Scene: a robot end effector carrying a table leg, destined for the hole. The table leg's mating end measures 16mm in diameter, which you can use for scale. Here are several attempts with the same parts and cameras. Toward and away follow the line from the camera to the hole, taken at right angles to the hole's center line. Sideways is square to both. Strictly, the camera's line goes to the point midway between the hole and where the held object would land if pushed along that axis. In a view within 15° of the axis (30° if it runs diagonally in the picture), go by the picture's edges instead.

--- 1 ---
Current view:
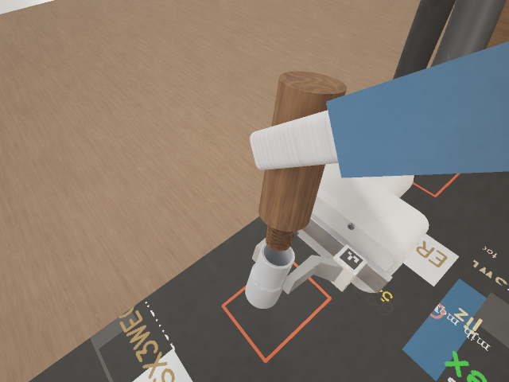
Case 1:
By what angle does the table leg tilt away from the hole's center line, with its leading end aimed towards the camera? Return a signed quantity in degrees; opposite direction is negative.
5
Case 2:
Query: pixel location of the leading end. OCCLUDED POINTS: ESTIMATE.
(278, 242)
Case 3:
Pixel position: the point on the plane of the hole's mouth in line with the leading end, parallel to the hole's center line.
(276, 246)
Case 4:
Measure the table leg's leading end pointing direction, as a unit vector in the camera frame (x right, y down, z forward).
[-0.10, 0.79, 0.60]
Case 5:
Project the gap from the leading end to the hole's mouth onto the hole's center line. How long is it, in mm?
4.6 mm

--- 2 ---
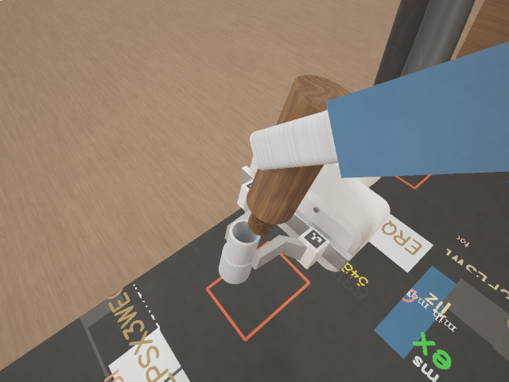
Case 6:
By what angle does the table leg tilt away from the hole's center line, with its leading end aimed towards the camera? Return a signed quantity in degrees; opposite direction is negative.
-2
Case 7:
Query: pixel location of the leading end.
(259, 225)
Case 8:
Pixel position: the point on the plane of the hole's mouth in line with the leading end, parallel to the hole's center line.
(255, 236)
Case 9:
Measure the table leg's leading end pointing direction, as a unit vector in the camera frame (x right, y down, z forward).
[-0.27, 0.64, 0.72]
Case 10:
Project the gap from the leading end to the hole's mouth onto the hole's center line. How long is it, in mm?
11.1 mm

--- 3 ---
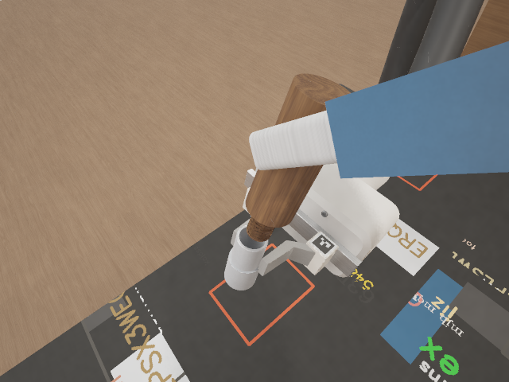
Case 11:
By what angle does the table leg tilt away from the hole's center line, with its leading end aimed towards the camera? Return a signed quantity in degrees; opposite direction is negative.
2
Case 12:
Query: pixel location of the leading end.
(258, 231)
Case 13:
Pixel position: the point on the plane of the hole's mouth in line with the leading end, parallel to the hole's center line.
(255, 240)
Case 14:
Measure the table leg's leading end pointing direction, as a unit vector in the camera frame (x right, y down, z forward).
[-0.28, 0.69, 0.67]
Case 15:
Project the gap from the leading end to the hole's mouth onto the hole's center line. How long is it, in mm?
8.6 mm

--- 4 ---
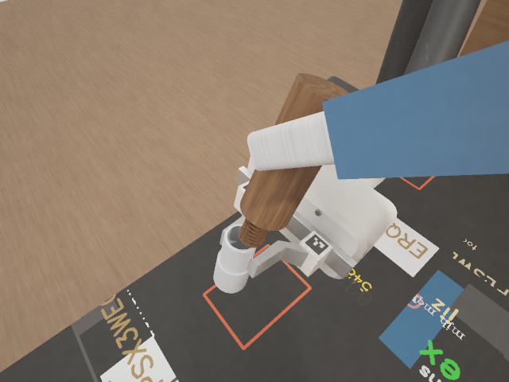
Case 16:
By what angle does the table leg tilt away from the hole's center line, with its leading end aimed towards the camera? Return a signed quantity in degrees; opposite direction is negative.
8
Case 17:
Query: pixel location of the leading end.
(250, 238)
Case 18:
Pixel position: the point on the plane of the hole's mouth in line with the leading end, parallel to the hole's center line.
(249, 240)
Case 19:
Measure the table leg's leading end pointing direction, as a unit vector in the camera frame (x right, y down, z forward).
[-0.34, 0.74, 0.58]
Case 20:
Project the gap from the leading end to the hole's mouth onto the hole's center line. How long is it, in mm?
2.9 mm

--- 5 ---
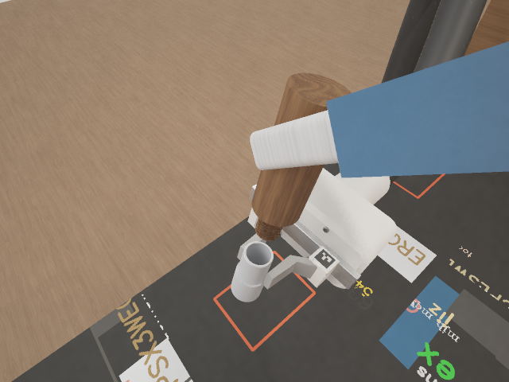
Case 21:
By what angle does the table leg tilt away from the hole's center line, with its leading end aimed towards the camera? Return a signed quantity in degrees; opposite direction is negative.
0
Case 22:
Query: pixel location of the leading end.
(267, 231)
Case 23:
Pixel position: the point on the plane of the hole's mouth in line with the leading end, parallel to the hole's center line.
(258, 253)
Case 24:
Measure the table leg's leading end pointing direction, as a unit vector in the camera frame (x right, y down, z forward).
[-0.20, 0.69, 0.69]
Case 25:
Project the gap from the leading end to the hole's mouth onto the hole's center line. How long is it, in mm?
25.4 mm

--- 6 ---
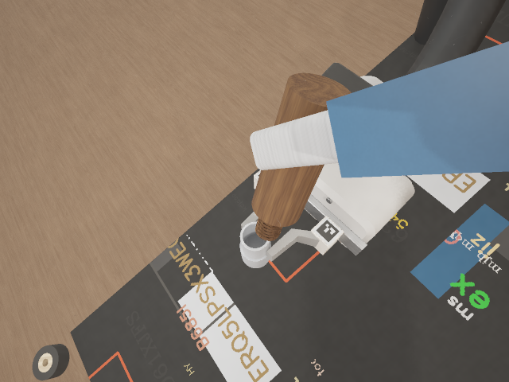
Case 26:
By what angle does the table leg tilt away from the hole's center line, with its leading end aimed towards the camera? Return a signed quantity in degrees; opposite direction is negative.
19
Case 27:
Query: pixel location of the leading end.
(267, 231)
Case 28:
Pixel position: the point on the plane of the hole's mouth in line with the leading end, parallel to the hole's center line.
(266, 240)
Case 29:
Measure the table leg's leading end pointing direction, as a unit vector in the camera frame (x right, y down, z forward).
[-0.20, 0.69, 0.69]
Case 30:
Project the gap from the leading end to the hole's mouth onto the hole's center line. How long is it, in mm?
20.8 mm
